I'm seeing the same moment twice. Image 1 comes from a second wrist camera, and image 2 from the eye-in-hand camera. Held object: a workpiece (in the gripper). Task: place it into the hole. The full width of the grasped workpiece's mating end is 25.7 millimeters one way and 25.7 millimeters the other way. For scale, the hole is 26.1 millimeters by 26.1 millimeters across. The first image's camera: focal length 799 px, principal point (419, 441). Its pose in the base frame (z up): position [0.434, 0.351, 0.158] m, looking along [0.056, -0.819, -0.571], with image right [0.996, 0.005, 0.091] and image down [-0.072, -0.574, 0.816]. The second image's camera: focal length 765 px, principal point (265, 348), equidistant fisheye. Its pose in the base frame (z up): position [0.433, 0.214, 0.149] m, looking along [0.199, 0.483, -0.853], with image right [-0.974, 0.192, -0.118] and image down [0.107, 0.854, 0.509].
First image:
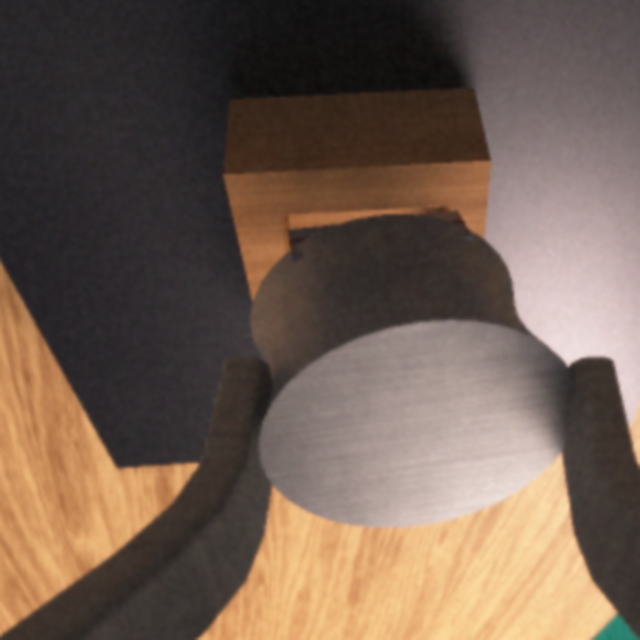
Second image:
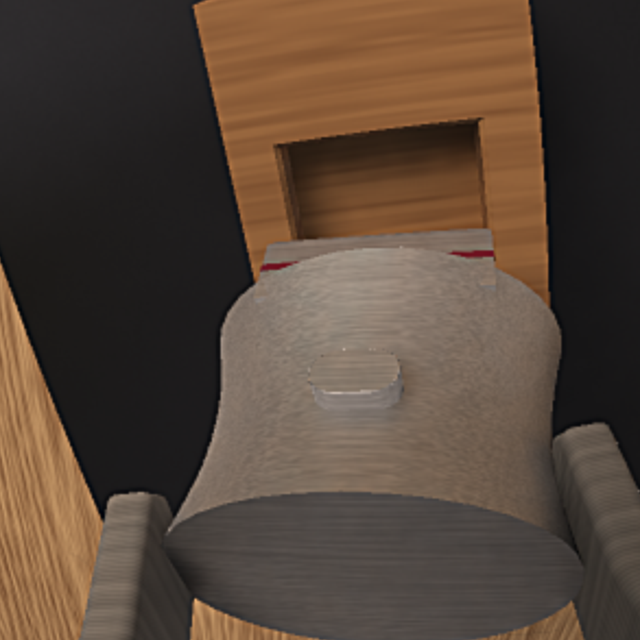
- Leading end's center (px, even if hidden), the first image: (378, 291)
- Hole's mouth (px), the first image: (368, 273)
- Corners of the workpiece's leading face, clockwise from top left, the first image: (291, 229), (451, 211), (452, 345), (311, 365)
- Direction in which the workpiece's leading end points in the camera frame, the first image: [-0.19, -0.62, 0.76]
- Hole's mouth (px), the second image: (392, 228)
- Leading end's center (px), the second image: (391, 311)
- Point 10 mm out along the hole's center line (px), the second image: (394, 257)
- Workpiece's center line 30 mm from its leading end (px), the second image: (373, 519)
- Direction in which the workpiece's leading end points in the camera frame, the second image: [0.17, -0.72, 0.67]
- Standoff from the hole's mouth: 1.14 cm
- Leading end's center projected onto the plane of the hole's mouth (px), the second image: (389, 273)
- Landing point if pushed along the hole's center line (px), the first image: (373, 244)

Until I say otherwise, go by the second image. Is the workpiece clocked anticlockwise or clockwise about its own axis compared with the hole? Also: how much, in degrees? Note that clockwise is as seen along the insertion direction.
0°

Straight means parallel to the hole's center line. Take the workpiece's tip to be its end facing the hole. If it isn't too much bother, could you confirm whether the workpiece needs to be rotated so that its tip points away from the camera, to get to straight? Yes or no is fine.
Yes

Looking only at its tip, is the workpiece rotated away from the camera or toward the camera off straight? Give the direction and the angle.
Toward the camera, 16°

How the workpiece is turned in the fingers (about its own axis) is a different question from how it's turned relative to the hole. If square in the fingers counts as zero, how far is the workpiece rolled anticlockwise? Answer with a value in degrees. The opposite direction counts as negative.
+2

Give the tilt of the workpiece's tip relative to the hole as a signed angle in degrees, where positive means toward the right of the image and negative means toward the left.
+5°

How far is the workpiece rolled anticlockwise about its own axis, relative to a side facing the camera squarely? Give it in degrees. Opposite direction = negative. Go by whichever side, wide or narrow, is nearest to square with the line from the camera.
+10

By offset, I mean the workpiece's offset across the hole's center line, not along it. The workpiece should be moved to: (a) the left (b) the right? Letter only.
b

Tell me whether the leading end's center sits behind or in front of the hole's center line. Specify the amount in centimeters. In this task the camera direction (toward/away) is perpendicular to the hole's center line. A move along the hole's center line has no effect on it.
Behind, 0.67 cm

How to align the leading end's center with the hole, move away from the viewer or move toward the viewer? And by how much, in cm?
Toward, 0.67 cm

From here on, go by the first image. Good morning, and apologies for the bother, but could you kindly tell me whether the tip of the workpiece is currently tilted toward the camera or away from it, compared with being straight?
Away

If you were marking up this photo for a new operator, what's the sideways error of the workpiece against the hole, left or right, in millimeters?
Right, 1.3 mm

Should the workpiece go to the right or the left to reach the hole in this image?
The left
